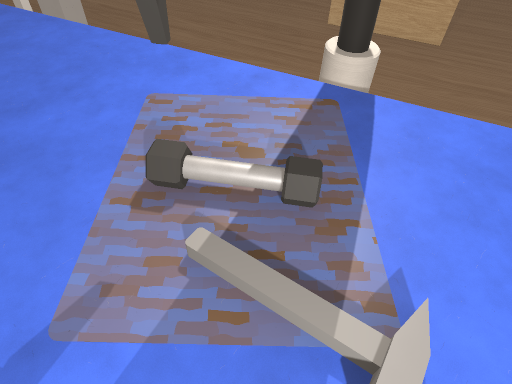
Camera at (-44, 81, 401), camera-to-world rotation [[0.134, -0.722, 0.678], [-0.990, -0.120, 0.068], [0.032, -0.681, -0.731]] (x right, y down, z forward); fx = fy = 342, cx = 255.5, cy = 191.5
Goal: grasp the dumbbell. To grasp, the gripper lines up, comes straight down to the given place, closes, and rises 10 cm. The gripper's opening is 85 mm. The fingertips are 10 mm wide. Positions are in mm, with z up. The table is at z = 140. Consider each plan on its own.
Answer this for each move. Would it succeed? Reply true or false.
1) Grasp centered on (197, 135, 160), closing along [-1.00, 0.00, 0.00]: true
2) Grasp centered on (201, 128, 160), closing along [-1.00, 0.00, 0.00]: true
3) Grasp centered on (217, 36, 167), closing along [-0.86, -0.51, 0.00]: false
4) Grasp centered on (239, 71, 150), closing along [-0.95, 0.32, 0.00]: false
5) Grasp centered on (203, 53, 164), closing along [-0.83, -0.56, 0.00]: false
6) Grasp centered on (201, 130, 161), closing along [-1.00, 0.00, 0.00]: true
